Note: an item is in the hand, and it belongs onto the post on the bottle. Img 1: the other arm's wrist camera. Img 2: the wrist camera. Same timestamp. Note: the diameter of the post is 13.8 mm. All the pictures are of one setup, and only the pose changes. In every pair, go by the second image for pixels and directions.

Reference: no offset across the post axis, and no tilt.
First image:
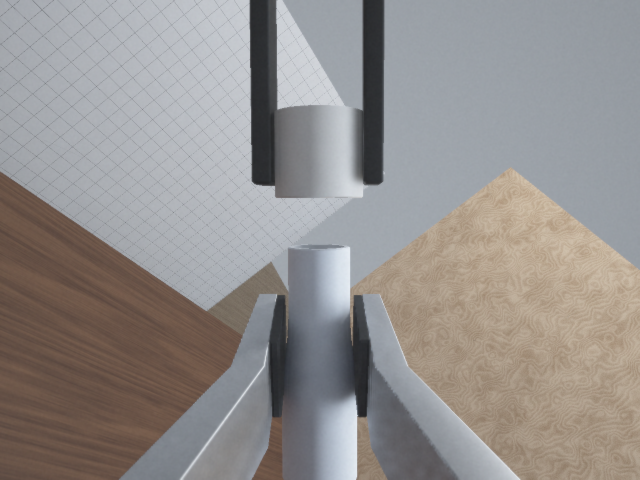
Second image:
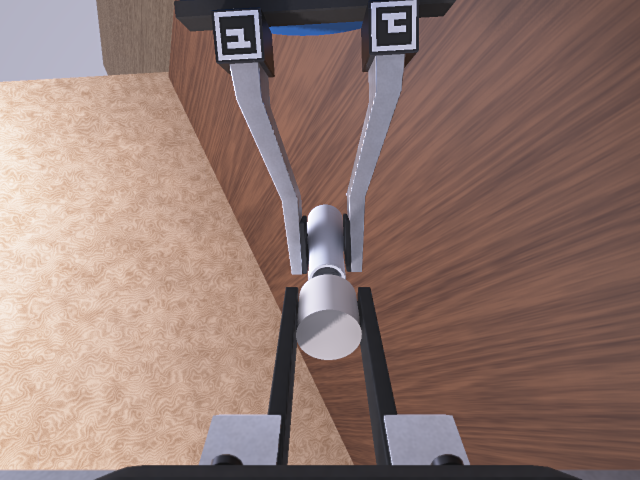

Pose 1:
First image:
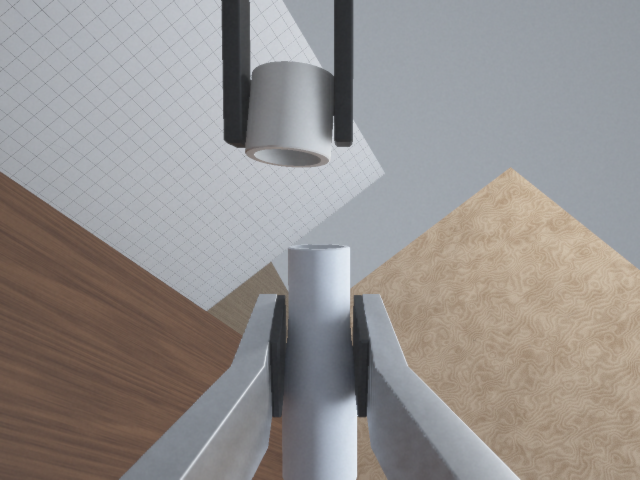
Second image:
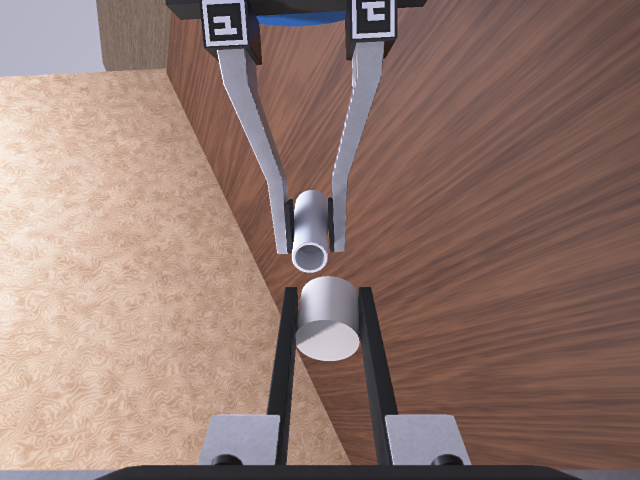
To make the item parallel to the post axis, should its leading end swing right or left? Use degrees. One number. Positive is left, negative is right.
4
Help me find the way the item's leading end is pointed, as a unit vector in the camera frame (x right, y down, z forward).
[0.07, -0.60, 0.80]

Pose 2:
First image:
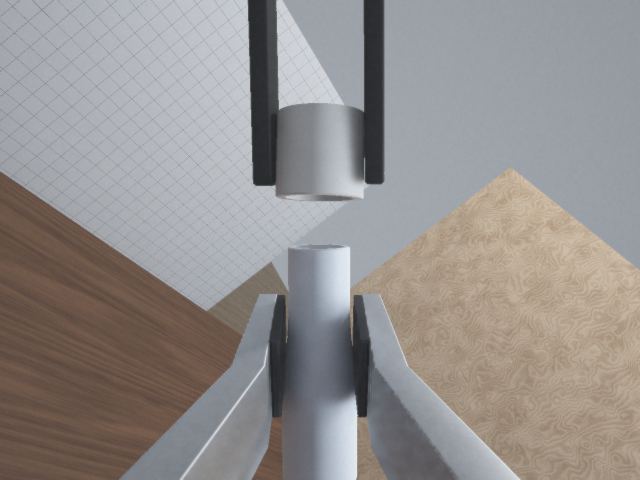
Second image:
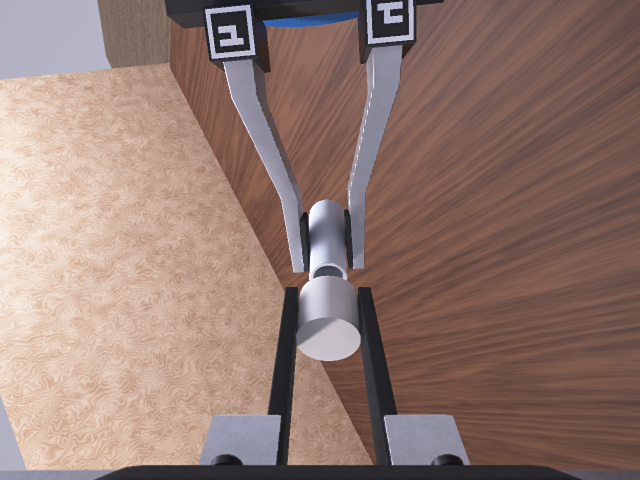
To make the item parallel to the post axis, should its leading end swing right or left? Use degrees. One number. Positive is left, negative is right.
1
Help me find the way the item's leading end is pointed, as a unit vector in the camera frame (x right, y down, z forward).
[0.03, -0.57, 0.82]
